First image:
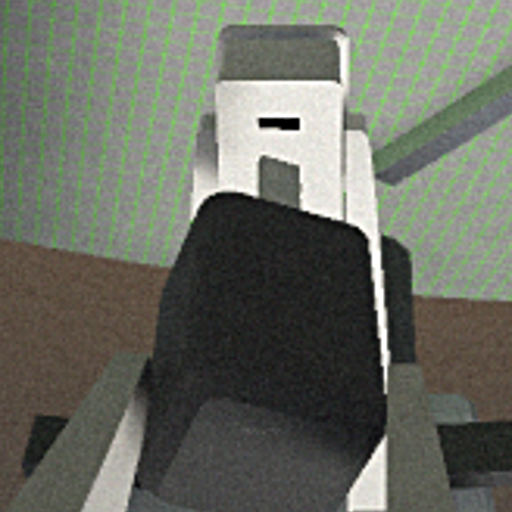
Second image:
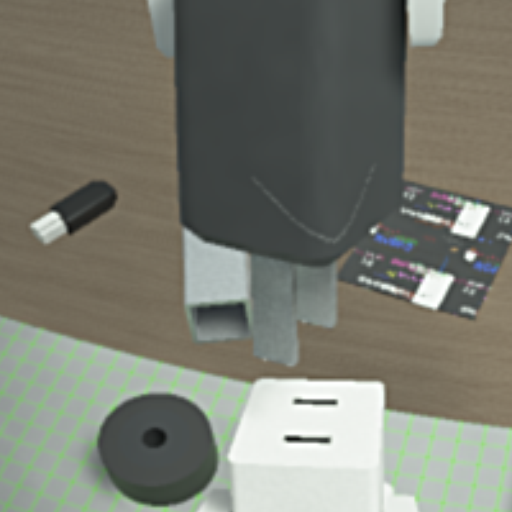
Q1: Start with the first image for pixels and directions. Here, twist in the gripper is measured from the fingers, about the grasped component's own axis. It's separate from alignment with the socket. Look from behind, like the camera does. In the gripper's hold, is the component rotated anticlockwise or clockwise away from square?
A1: It's rotated clockwise by 22 degrees.

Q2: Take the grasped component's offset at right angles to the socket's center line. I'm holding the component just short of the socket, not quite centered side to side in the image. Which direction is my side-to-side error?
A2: Leftward.

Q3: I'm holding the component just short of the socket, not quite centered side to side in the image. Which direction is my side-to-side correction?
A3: Rightward.

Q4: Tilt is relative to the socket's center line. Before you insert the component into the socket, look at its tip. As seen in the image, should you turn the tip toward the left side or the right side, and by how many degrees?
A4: The right side, 2 degrees

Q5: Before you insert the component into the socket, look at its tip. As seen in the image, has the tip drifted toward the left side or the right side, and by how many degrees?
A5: The left side, 2 degrees

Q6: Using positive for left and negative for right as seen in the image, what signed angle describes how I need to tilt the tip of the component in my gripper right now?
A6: -2°

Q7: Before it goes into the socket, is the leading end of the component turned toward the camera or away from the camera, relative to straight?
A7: toward

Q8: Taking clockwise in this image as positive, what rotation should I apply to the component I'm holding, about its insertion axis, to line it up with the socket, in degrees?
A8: -21°

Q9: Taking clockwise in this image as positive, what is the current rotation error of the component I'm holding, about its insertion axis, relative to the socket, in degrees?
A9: +21°
